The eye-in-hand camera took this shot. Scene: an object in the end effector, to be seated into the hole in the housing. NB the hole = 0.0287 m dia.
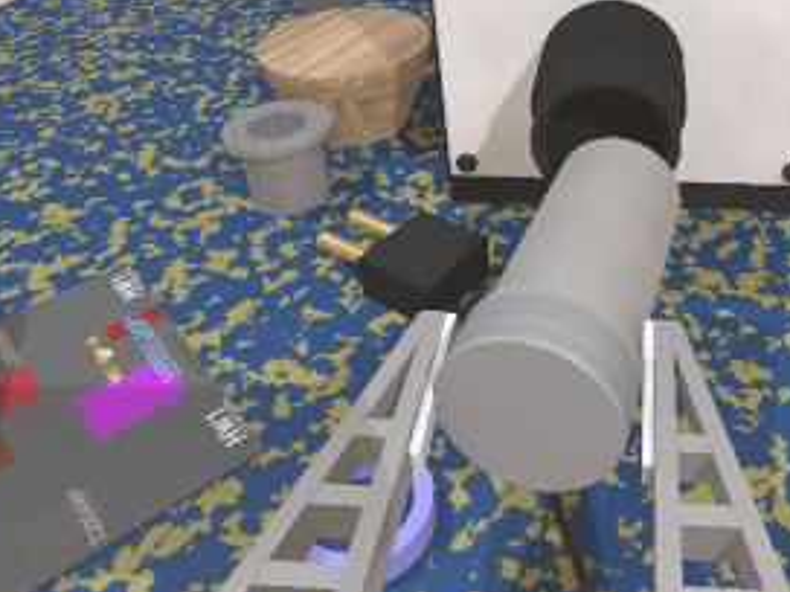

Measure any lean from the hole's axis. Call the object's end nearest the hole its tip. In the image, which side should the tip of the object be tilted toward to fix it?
Left
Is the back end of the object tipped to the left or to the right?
left
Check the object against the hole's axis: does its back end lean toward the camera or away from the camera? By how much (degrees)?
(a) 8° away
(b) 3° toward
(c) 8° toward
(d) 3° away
b
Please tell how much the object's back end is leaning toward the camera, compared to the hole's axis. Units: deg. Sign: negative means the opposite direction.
3
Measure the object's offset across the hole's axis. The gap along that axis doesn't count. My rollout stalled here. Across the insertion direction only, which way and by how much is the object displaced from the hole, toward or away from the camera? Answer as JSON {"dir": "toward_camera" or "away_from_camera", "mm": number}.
{"dir": "away_from_camera", "mm": 7}
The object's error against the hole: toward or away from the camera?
Away
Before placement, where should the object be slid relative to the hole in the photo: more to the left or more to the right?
It should be slid more to the left.
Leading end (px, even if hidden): (619,189)
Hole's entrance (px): (605,145)
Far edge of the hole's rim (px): (602,195)
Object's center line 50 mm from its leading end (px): (562,330)
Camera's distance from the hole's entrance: 19.9 cm
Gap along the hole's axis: 0.8 cm
